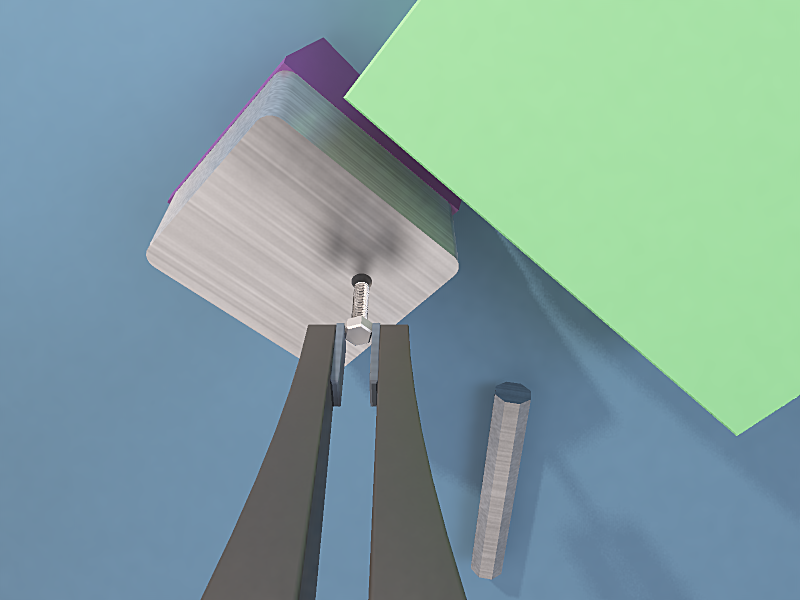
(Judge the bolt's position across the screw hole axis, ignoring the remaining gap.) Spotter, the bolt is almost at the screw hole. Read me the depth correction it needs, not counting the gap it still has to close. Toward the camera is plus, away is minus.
+0.7 mm

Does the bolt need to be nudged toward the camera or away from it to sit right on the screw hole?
Toward it
